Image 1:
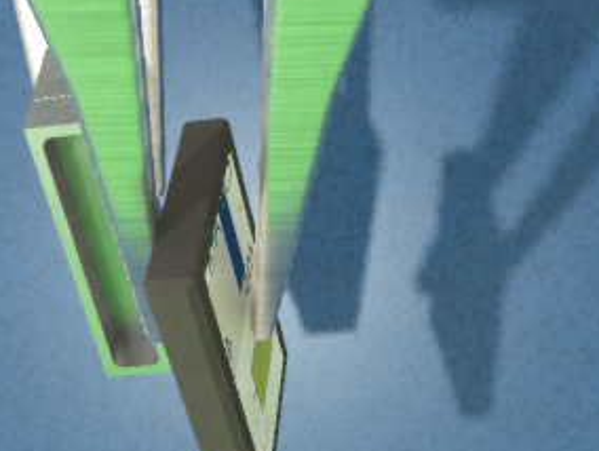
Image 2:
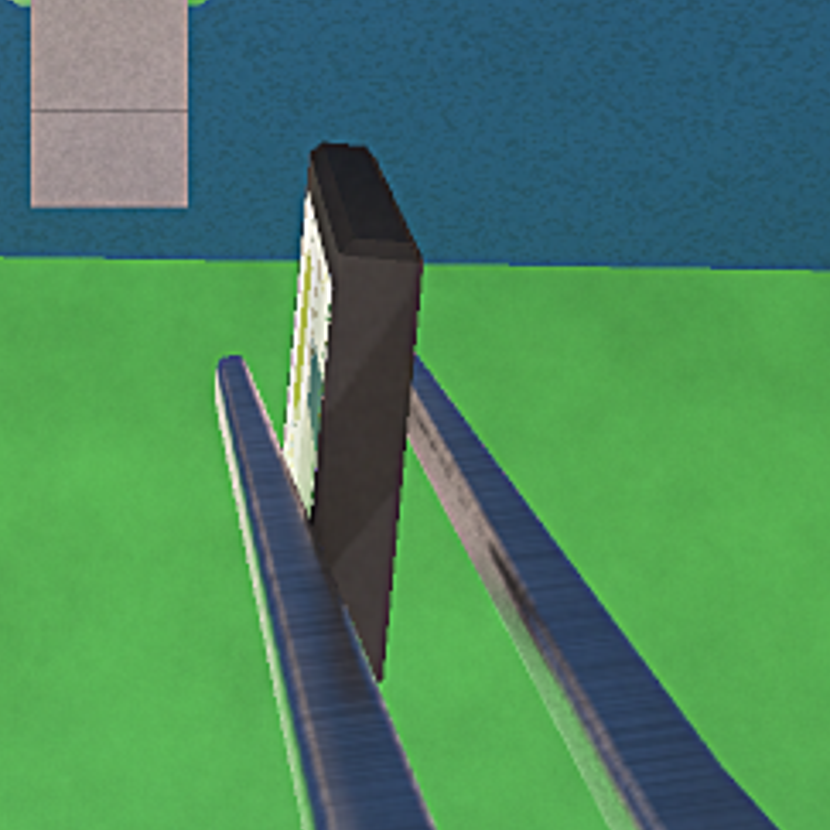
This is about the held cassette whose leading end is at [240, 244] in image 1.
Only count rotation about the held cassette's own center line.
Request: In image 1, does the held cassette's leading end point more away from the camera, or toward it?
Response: Away
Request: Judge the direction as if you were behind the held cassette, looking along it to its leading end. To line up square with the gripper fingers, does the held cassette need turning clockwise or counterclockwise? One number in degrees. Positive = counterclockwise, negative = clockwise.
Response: -12
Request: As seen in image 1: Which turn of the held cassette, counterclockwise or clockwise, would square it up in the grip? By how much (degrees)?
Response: Clockwise, 12°
